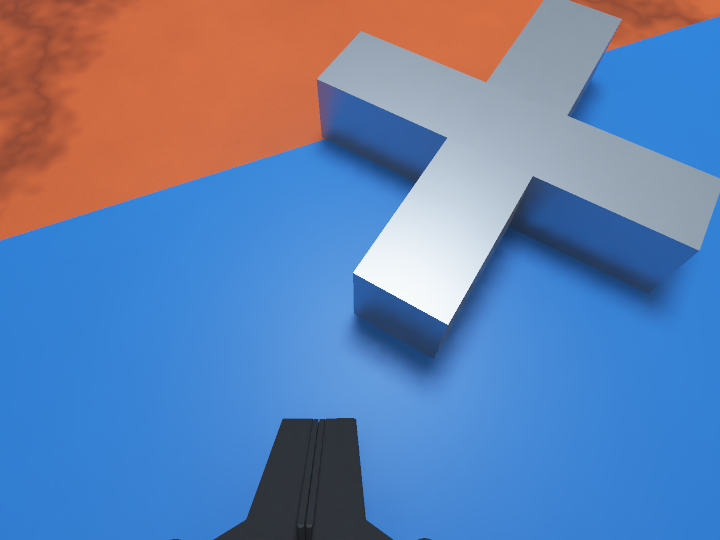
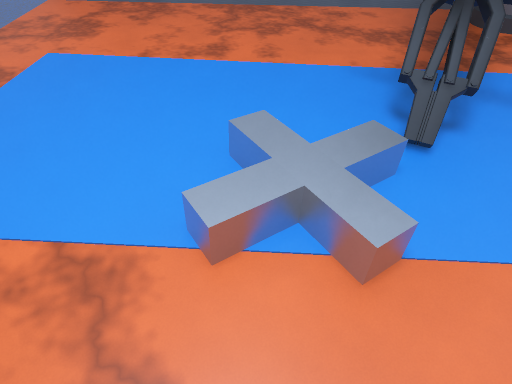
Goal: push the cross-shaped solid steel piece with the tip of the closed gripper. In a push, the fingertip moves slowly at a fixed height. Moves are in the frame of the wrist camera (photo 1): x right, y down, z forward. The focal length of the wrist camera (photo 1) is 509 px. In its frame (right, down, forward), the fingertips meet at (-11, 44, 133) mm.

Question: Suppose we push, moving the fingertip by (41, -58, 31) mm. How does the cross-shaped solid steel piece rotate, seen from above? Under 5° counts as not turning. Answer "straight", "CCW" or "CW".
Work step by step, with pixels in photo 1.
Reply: The push goes from (319, 437) to (453, 226).
In photo 1, it goes mostly up.
The center of mass is at (497, 155). Projected to the push's height, it's at (491, 172).
The push's line passes through the center of mass.
Pushing up, through the center of mass, slides it with almost no turn.
Answer: straight
